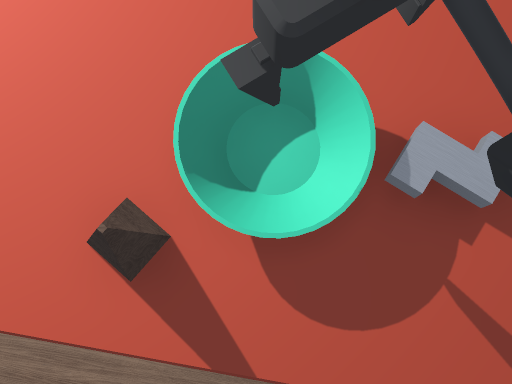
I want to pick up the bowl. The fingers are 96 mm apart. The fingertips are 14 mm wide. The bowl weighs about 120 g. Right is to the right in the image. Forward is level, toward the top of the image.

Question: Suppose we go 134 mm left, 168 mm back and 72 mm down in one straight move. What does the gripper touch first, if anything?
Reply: The bowl
